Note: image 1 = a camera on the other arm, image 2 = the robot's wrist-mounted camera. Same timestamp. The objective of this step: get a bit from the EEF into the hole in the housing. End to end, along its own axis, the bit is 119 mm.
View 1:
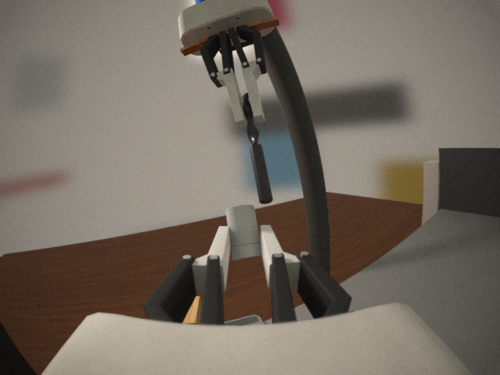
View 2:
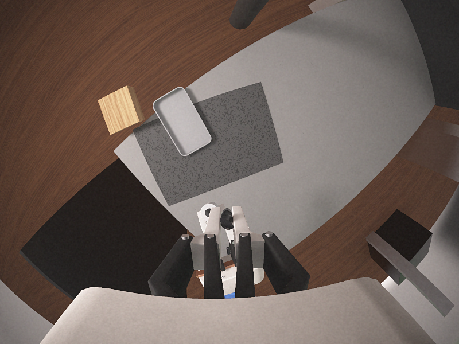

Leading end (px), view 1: [266, 202]
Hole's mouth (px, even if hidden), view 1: [240, 208]
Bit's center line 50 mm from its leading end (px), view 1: [256, 149]
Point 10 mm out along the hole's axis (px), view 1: [238, 197]
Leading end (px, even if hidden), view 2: [227, 212]
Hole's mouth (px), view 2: [209, 212]
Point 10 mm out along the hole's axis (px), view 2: [208, 213]
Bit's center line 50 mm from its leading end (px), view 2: [226, 215]
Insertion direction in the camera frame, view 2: [-0.02, 0.10, 1.00]
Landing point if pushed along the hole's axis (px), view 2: [227, 212]
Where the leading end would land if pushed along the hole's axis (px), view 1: [266, 202]
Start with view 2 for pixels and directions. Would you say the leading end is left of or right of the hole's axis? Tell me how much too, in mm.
Right, 23 mm
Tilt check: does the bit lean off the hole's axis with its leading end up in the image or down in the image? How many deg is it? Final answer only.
Down, 2°
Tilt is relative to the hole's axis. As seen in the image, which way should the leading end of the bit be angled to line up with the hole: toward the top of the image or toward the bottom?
top
